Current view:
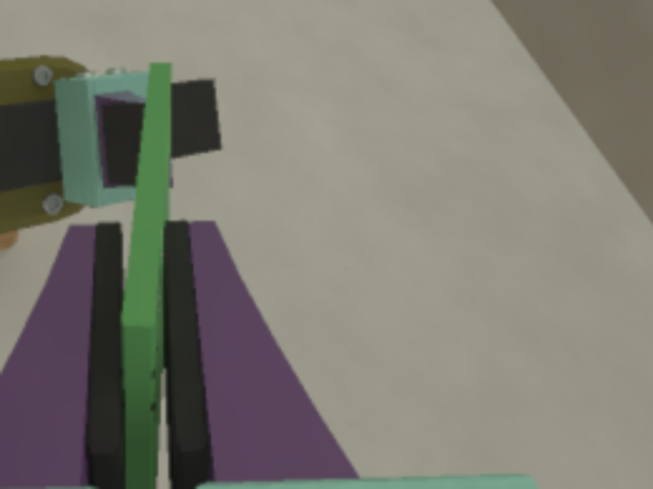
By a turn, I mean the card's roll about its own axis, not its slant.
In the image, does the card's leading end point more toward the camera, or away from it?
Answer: Away
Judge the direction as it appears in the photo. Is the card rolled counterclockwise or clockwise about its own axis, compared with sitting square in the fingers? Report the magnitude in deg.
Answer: Clockwise, 1°
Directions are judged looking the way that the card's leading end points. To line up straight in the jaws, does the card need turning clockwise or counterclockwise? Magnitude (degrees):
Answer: Counterclockwise, 1°
